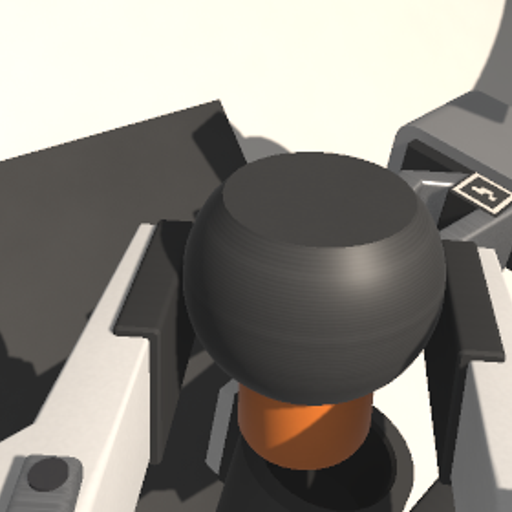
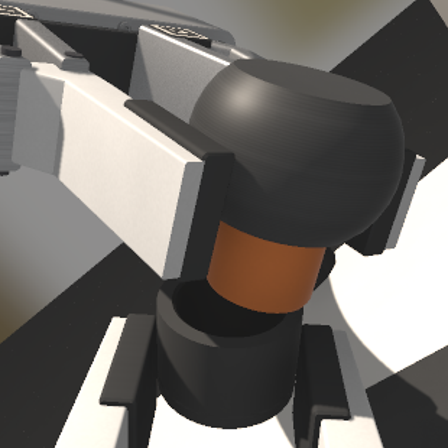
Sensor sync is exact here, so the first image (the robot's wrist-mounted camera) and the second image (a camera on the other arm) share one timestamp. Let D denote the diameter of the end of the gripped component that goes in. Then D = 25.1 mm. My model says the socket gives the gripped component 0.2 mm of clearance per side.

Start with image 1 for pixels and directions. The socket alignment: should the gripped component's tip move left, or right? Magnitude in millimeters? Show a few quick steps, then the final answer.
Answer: Tip at (304, 419), socket at (328, 448)
Gap along the axis ≈ 3.4 mm
Pushed straight in, it lands at (299, 433)
Its miss has a component of 33.0 px left
Scale that way ≈ 5.31 px/mm
Offset = 33.0 / 5.31 = 6.2 mm
Answer: Right, 6.2 mm
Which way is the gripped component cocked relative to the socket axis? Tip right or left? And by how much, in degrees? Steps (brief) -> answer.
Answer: Tip at (304, 419)
30 mm back along its center line: (313, 286)
If it were straight, that would be at (348, 292)
The difference has a component of 34.2 px left
At about 5.66 px/mm, that's 34.2 / 5.66 = 6.0 mm
Its rear end leans asin(6.0 / 30) = 12° that way, so its tip points right
Answer: Right, 12°
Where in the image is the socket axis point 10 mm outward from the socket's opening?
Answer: (343, 408)
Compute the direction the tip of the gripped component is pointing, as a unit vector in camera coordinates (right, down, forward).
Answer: [-0.07, 0.93, 0.35]
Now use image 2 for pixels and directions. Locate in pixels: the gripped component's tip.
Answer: (257, 284)
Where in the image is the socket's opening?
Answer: (230, 299)
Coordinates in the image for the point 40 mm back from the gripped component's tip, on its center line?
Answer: (301, 119)
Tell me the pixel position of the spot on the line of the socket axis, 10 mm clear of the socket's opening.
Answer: (232, 263)
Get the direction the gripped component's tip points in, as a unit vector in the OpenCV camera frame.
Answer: [-0.21, 0.91, 0.36]
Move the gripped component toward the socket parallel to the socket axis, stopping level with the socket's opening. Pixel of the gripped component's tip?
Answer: (256, 296)
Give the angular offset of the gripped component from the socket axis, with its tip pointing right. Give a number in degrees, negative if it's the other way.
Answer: -10
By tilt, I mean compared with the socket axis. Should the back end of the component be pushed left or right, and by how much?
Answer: Left, 10°
